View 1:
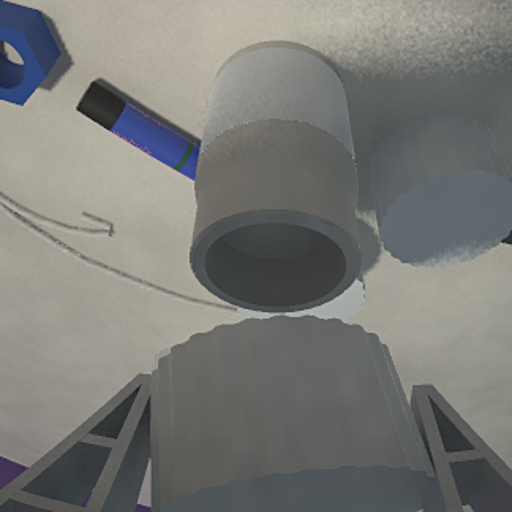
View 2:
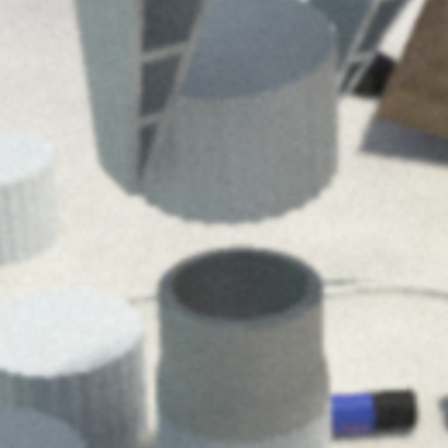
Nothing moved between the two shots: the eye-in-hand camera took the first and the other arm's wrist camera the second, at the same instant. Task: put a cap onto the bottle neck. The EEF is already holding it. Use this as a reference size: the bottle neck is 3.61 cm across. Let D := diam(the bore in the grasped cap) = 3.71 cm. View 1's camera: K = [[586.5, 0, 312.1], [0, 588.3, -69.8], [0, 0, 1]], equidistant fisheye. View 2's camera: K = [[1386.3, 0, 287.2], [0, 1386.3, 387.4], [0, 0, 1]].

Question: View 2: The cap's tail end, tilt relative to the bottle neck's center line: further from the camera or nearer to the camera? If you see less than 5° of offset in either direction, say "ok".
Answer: Nearer
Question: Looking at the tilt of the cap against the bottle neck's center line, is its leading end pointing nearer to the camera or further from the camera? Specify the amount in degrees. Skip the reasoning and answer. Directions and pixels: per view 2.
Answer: 9° further
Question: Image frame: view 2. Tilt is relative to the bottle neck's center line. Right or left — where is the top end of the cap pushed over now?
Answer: It is pushed over to the left.
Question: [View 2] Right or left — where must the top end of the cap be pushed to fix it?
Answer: It must be pushed to the right.
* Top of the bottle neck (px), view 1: (275, 268)
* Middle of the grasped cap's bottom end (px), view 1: (273, 384)
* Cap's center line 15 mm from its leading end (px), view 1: (285, 454)
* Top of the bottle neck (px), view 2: (240, 284)
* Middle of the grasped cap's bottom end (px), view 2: (233, 163)
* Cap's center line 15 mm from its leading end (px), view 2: (228, 98)
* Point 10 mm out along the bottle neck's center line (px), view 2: (239, 243)
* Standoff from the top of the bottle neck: 27.6 mm
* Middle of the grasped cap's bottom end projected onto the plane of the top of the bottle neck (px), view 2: (236, 282)
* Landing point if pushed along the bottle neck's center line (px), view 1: (274, 272)
